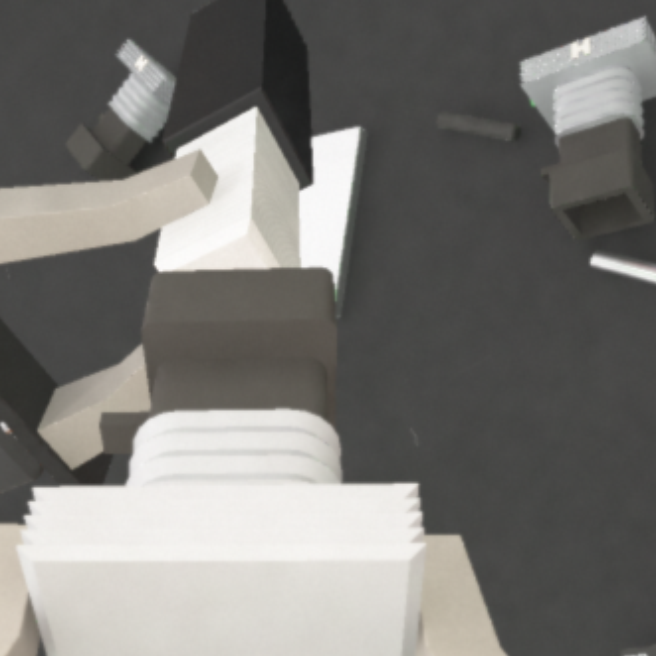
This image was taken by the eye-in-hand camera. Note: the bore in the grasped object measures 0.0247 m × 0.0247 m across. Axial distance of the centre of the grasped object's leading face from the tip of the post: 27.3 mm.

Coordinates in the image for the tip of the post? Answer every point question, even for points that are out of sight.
[228, 289]
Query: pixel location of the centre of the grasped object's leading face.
[245, 343]
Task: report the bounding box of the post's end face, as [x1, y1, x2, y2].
[166, 233, 289, 340]
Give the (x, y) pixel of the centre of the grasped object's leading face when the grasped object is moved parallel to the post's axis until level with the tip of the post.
[249, 271]
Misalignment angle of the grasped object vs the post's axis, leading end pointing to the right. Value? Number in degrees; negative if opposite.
0
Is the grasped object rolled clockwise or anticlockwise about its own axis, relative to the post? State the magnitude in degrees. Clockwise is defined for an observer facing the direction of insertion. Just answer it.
Clockwise, 26°
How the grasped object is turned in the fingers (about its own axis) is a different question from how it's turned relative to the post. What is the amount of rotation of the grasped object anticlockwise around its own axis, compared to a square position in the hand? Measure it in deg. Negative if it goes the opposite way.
4
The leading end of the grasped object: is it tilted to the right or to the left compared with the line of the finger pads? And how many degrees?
Right, 2°
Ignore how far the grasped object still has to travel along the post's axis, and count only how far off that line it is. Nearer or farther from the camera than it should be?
nearer
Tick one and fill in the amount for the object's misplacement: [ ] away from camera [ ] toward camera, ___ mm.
Toward camera, 4.6 mm
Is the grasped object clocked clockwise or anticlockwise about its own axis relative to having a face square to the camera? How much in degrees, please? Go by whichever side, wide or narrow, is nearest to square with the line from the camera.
Anticlockwise, 6°
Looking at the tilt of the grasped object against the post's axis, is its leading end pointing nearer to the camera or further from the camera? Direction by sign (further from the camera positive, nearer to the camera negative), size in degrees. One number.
-2
